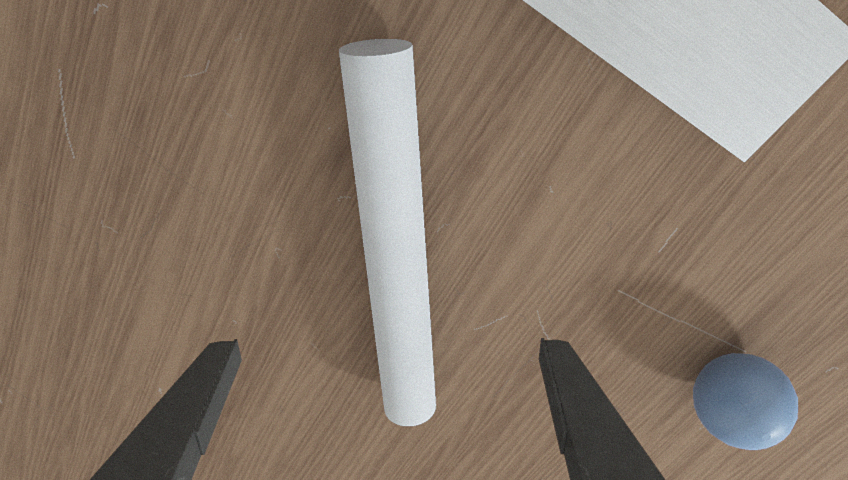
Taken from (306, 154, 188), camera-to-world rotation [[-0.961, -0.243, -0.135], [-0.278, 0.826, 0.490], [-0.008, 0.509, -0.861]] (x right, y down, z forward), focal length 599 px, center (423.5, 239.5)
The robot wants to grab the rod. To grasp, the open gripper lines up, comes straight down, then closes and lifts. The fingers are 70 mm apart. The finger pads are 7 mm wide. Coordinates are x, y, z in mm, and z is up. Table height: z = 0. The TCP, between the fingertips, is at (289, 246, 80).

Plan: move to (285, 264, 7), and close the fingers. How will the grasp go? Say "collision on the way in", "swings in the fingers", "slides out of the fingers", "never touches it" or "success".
success

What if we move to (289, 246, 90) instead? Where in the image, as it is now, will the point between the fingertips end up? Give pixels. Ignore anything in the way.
(386, 377)

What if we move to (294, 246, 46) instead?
(379, 264)

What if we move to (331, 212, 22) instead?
(285, 88)

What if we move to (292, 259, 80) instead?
(362, 387)

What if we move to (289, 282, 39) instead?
(368, 347)

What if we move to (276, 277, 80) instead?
(406, 448)
